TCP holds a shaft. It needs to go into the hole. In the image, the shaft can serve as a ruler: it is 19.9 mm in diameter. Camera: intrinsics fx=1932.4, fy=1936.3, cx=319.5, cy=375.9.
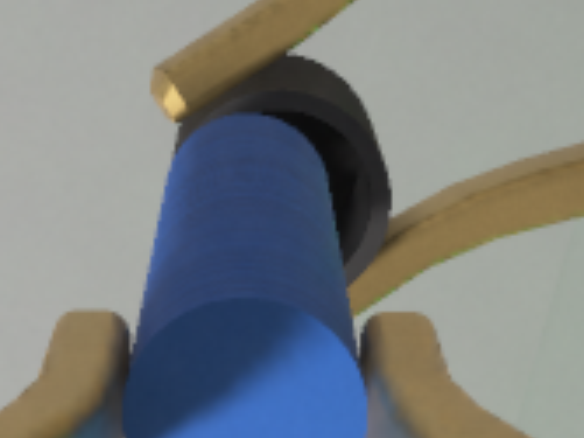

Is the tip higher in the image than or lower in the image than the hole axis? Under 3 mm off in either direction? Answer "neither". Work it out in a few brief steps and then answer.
Tip at (247, 194), hole at (279, 202)
Gap along the axis ≈ 0.1 mm
Pushed straight in, it lands at (247, 194)
Its miss has a component of 8.0 px toward the top of the picture
Scale that way ≈ 8.05 px/mm
Offset = 8.0 / 8.05 = 1.0 mm
Final answer: neither
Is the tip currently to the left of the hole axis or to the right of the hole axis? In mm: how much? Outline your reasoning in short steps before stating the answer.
Tip at (247, 194), hole at (279, 202)
Gap along the axis ≈ 0.1 mm
Pushed straight in, it lands at (247, 194)
Its miss has a component of 31.9 px left
Scale that way ≈ 8.2 px/mm
Offset = 31.9 / 8.2 = 3.9 mm
Final answer: left, 3.9 mm
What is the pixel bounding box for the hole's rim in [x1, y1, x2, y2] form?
[186, 110, 371, 291]
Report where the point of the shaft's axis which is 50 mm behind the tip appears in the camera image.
(246, 305)
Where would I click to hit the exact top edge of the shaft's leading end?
(246, 113)
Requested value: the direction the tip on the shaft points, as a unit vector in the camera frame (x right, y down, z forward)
[-0.03, -0.30, 0.95]
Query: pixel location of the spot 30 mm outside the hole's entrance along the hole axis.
(283, 263)
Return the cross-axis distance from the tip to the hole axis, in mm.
4.0 mm
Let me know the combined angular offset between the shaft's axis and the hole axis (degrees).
0°
